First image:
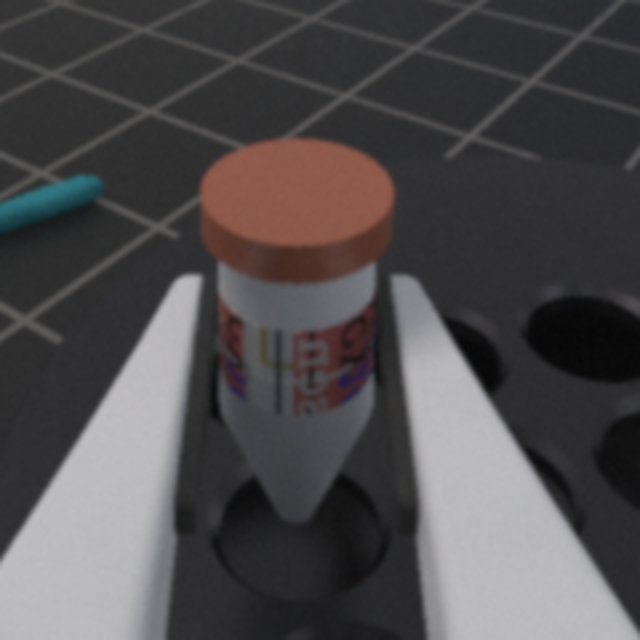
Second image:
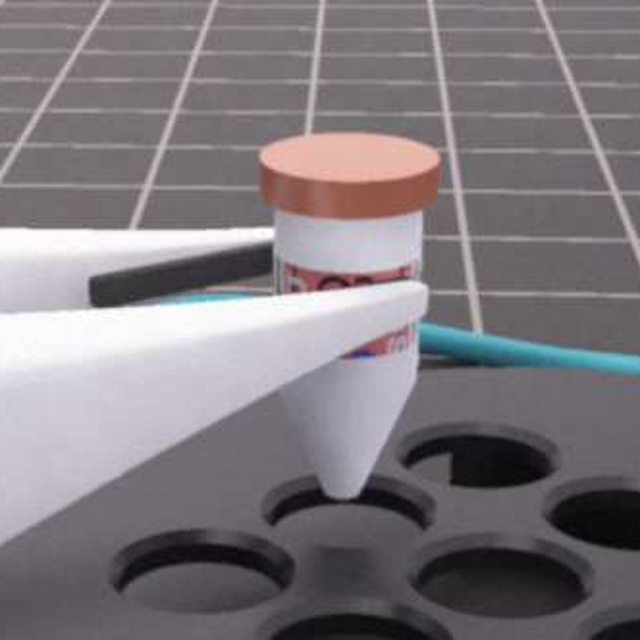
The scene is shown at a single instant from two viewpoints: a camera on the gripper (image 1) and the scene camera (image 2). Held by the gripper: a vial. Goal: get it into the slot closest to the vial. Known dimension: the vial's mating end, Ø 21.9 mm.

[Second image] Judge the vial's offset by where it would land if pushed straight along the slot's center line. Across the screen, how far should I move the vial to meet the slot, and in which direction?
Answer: 1.1 mm to the right

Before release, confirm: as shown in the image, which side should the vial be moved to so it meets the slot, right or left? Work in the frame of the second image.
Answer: Right
